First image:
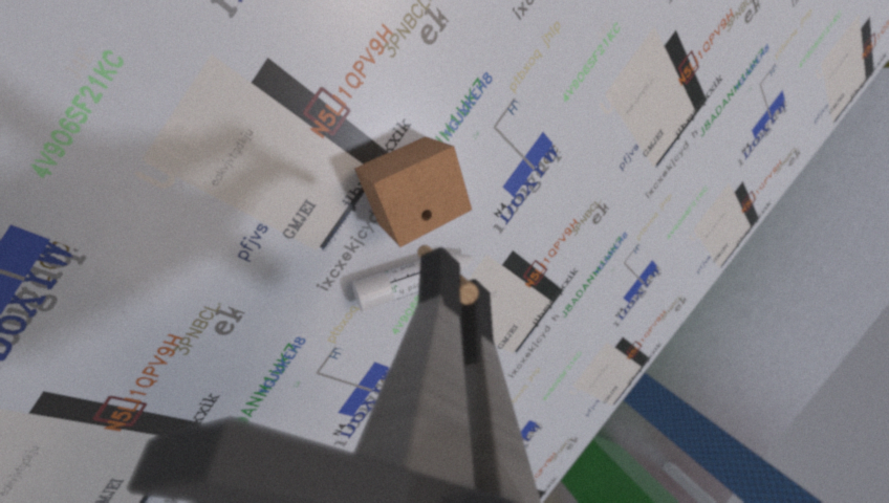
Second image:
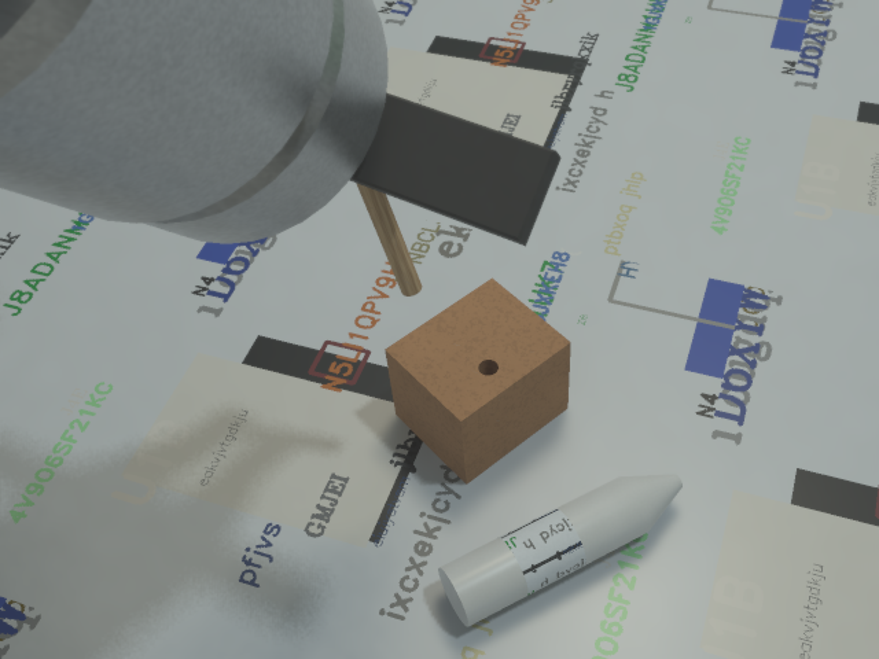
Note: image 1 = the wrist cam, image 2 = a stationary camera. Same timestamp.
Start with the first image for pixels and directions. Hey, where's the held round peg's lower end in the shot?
[424, 251]

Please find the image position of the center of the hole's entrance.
[426, 215]

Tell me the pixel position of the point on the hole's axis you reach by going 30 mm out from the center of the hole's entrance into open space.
[455, 236]

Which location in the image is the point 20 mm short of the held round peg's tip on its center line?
[438, 265]

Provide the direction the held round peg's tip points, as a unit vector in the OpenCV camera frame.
[-0.28, -0.23, 0.93]

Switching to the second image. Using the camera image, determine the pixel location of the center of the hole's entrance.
[488, 367]

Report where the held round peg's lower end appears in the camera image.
[411, 289]

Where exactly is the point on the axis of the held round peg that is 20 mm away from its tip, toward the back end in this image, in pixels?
[387, 230]

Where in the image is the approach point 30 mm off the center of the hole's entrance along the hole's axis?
[484, 299]

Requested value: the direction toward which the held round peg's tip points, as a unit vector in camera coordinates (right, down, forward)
[0.28, 0.70, 0.66]

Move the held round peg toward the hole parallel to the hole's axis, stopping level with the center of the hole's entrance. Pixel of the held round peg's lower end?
[424, 385]

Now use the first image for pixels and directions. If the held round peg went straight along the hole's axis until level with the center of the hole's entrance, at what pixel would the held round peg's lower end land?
[388, 218]

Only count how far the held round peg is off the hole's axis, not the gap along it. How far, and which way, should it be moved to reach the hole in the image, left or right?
19 mm right

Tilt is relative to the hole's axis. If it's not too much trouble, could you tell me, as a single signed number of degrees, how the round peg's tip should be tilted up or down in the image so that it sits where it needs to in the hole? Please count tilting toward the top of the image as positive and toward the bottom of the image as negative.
+10°

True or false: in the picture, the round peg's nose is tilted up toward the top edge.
False

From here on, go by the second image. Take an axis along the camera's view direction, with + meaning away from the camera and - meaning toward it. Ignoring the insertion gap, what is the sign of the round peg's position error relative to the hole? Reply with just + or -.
-

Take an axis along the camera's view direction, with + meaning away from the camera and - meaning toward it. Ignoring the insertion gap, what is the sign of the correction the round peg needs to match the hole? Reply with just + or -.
+

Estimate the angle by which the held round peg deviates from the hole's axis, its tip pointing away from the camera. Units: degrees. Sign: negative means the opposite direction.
-7

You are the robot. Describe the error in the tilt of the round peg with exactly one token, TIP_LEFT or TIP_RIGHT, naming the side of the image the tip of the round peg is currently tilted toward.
TIP_RIGHT
